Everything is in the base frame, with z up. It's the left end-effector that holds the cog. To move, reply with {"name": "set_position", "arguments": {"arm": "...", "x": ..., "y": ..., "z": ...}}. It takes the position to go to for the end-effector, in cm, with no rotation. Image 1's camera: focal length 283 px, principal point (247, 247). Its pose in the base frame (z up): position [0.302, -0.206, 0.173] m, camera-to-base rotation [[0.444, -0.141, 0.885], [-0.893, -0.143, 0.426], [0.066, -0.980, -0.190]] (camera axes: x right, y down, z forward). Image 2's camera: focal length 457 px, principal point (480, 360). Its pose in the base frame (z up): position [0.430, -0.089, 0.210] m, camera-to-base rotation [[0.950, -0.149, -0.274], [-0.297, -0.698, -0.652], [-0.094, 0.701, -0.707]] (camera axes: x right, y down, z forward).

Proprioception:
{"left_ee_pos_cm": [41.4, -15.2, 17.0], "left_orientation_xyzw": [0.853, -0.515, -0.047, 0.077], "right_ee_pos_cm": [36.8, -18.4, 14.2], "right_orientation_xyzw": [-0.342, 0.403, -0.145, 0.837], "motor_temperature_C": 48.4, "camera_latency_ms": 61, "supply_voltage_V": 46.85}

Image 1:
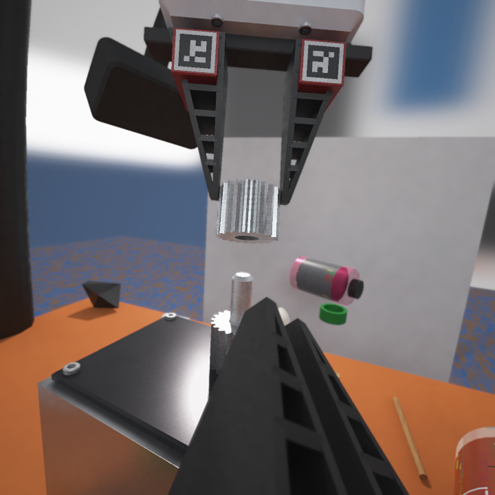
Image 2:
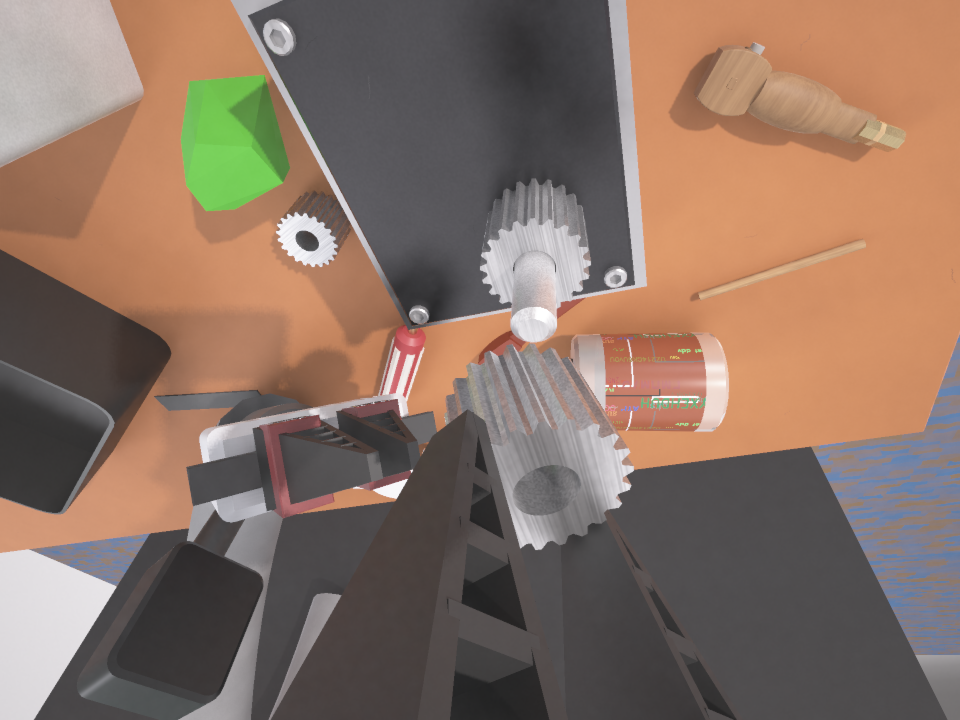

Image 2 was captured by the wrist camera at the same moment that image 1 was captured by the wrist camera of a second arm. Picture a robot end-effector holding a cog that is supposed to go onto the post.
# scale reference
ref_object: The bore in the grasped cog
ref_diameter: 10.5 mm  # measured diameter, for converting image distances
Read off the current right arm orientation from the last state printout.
[-0.342, 0.403, -0.145, 0.837]
